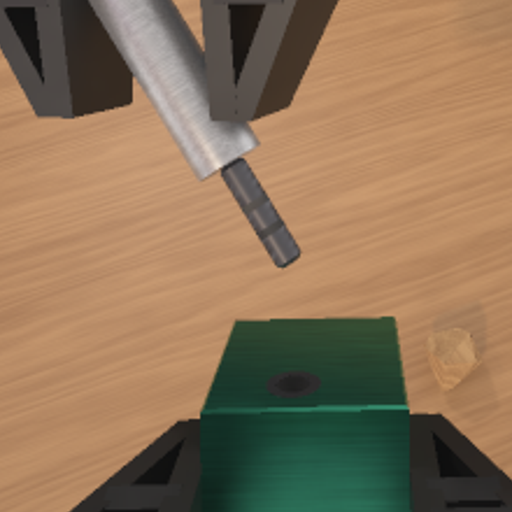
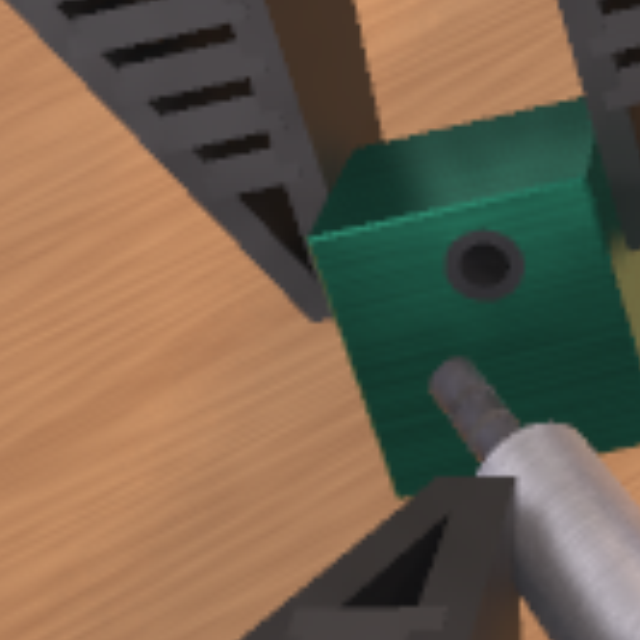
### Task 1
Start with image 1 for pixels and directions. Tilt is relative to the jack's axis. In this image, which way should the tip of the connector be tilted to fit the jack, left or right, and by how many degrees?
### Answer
Left, 31 degrees

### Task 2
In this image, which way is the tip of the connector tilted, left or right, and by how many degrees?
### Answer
Right, 31 degrees

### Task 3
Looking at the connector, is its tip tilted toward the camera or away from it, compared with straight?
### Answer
toward

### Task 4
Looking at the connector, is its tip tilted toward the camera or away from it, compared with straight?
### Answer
toward

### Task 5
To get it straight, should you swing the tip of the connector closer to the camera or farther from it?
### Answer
farther
